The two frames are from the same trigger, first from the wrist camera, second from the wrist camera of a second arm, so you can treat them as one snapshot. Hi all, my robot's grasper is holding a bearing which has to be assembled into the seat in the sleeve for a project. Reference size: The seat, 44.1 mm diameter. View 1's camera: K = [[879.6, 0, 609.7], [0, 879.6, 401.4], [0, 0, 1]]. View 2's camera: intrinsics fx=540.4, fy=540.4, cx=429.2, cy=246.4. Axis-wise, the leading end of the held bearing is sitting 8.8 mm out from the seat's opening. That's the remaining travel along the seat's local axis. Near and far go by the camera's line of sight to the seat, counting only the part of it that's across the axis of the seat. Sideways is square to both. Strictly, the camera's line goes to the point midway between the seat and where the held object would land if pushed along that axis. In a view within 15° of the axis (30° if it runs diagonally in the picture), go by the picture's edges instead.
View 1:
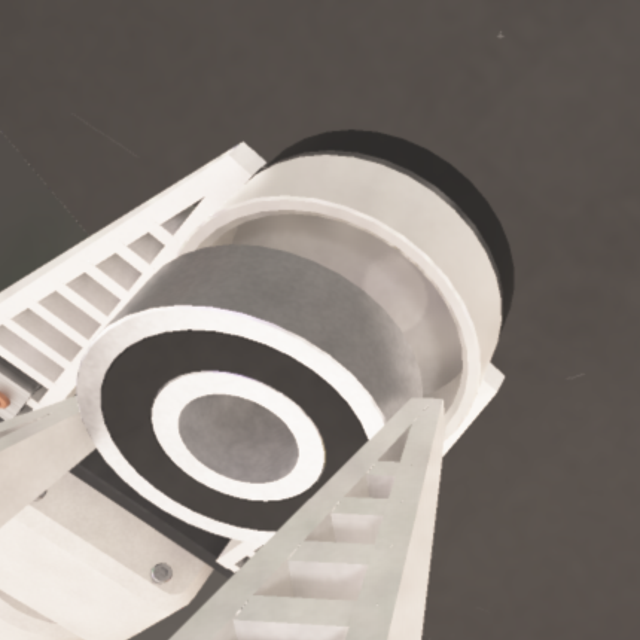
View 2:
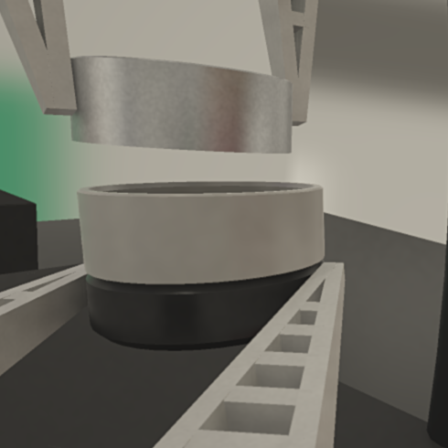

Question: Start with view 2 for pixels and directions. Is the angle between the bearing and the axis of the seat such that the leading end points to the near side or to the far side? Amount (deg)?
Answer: 2.3° to the far side
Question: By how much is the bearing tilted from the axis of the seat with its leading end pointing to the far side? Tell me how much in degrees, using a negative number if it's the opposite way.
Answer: 2.3
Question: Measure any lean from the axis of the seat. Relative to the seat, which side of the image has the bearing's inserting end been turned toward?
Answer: Left
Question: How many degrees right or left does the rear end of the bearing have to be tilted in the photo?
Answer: 2.8° left.
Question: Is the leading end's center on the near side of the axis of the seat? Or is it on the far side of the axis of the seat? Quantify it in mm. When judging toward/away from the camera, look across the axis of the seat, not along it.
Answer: 0.3 mm to the near side
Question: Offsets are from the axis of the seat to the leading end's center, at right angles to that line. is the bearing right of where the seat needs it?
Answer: no
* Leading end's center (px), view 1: x=279, y=372
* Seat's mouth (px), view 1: x=324, y=346
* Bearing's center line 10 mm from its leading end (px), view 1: x=254, y=414
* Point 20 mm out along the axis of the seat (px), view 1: x=271, y=423
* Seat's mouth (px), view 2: x=209, y=186
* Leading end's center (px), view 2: x=189, y=146
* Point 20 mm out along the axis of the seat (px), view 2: x=203, y=94
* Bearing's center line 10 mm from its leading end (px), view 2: x=189, y=99
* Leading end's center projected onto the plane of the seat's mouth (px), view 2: x=192, y=186
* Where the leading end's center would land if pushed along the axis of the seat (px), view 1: x=302, y=341
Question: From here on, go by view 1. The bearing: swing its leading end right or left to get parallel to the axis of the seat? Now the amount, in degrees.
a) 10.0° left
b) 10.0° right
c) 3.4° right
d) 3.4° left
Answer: c
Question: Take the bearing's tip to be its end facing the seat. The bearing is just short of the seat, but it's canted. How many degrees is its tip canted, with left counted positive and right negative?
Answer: +3.4°
